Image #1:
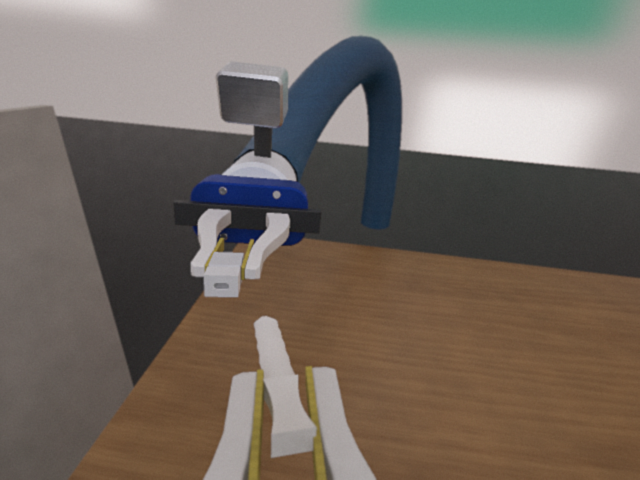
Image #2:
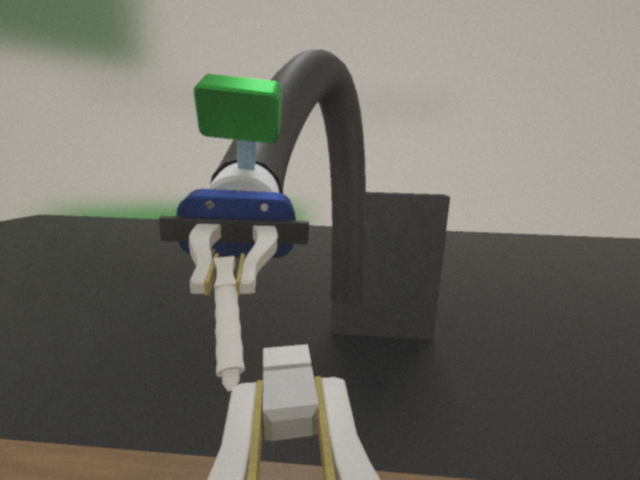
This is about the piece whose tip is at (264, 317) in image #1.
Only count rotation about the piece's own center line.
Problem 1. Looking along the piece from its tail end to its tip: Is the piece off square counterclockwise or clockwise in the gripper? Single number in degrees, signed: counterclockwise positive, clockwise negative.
-2.4
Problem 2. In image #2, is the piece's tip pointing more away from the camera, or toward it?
Toward
